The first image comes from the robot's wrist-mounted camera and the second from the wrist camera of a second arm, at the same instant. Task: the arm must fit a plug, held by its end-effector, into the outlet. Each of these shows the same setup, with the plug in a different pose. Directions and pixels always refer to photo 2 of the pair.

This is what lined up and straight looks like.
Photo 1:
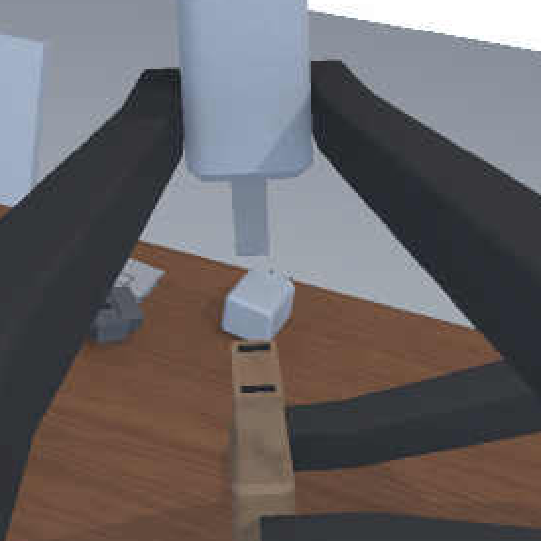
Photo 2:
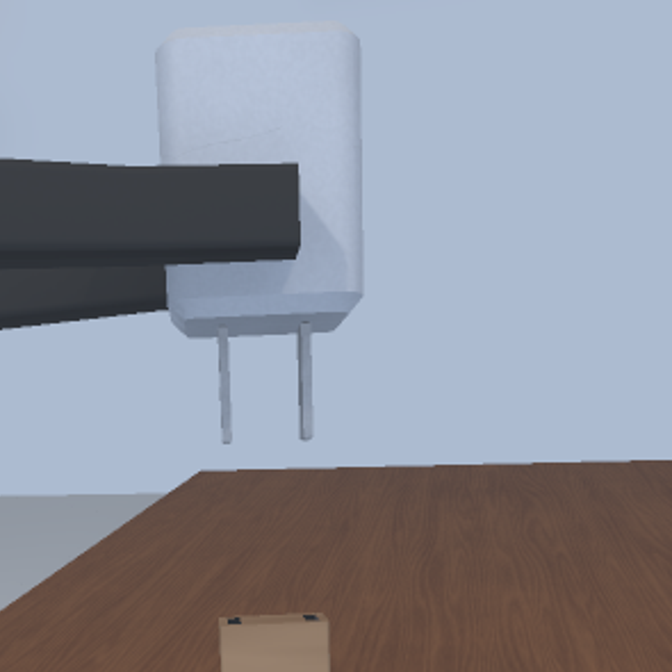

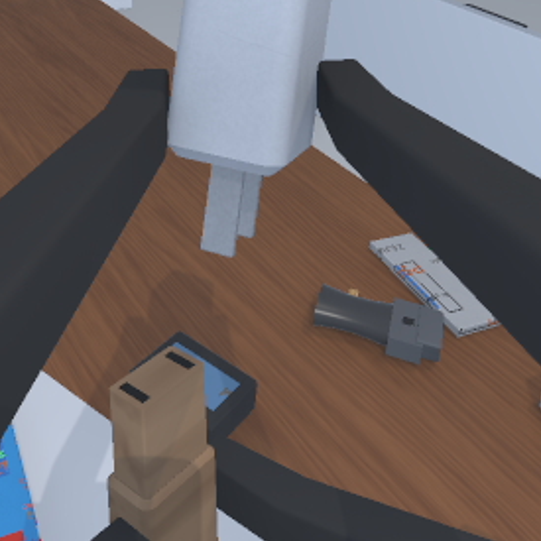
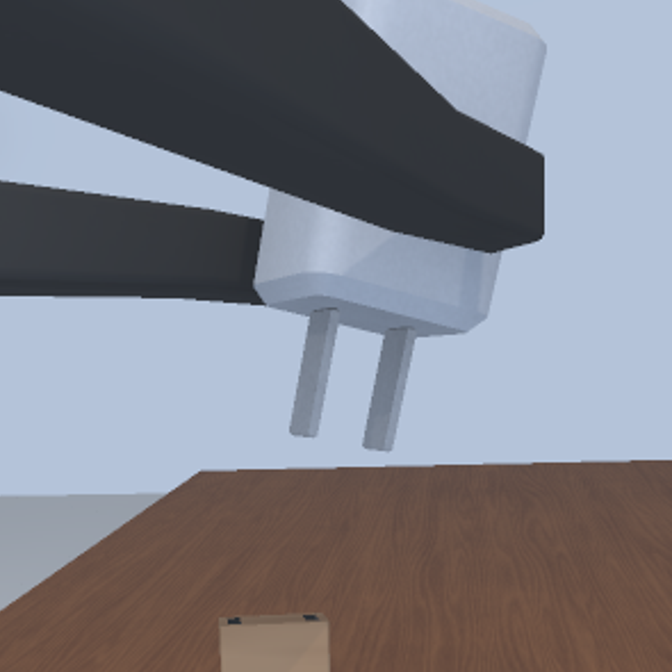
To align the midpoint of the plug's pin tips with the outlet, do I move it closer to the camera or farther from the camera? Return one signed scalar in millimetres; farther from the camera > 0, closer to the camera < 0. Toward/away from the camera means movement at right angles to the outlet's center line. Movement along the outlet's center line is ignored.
9.9
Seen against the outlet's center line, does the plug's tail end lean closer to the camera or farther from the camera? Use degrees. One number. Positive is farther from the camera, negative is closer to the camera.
-1
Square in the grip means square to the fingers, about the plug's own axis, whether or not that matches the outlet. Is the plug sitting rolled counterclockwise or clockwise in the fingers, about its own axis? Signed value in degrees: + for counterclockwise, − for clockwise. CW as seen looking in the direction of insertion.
-20
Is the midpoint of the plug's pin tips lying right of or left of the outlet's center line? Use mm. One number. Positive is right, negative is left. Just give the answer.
11.2
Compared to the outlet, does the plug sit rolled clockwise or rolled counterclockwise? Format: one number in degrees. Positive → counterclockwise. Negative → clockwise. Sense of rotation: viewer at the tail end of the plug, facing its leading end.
21
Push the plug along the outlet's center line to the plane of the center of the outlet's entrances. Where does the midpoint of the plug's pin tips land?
[343, 627]
